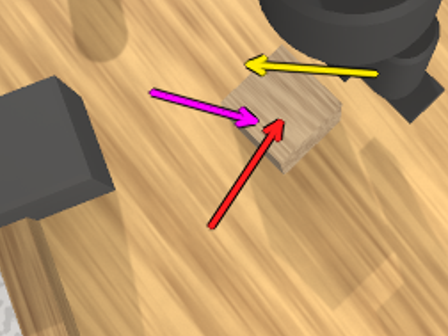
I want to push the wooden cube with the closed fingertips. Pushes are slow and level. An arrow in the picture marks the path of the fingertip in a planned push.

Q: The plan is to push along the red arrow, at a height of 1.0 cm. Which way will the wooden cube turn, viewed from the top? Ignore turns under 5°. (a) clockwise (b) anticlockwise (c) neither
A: c
